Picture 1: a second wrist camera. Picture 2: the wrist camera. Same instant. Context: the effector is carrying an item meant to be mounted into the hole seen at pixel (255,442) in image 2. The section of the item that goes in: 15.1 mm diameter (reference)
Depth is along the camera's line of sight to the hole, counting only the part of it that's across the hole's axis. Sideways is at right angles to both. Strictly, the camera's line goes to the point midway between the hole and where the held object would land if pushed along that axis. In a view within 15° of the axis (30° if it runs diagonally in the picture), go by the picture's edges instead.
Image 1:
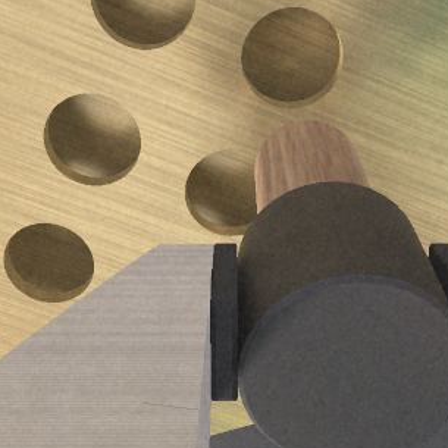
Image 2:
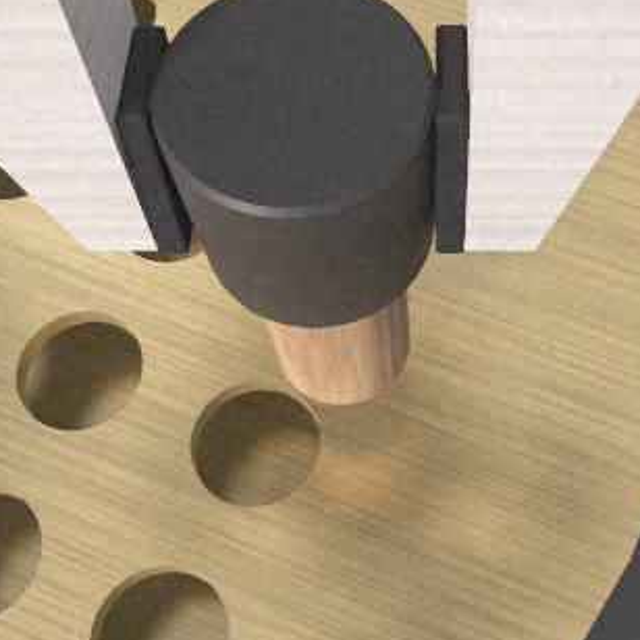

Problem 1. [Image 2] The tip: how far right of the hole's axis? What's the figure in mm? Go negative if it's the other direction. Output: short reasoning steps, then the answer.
Tip at (342, 340), hole at (255, 442)
Gap along the axis ≈ 11.3 mm
Pushed straight in, it lands at (349, 373)
Its miss has a component of 111.3 px right
Scale that way ≈ 8.47 px/mm
Offset = 111.3 / 8.47 = 13.1 mm
Answer: 13.1
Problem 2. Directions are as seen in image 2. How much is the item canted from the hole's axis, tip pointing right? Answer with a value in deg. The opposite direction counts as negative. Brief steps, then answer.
Tip at (342, 340)
50 mm back along its center line: (293, 90)
If it were straight, that would be at (293, 90)
The difference has a component of 0.0 px right
At about 13.94 px/mm, that's 0.0 / 13.94 = 0.0 mm
Its back end leans asin(0.0 / 50) = 0° that way
Answer: 0
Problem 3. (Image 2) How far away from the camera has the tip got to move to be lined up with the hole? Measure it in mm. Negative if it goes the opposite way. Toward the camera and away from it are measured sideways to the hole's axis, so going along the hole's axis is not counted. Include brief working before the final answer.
Image 2: tip at (342, 340), hole at (255, 442)
Image 1: tip at (306, 169), hole at (231, 193)
Let g be the gap along the axis, d the offset away from image 2's camera, and s the offset to the right in image 2
s ≈ 13.1 mm
In image 2 it looks 5.5 mm out along the axis: 0.31 g + 0.94 d - 0.15 s = 5.5
In image 1 it looks -3.5 mm out along the axis: 0.39 g - 0.86 d - 0.33 s = -3.5
Solving: g = 11.4 mm, d = 4.2 mm
Answer: -4.2
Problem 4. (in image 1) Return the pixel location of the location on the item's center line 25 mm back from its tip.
(324, 248)
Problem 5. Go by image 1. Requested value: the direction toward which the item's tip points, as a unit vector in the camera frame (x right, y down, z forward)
[0.00, -0.44, 0.90]
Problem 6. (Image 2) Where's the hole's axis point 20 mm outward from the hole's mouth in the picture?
(227, 388)
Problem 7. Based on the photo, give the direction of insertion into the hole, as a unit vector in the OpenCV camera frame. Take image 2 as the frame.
[0.01, 0.43, 0.90]
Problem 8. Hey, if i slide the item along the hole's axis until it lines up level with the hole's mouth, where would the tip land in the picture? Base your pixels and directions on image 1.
(300, 143)
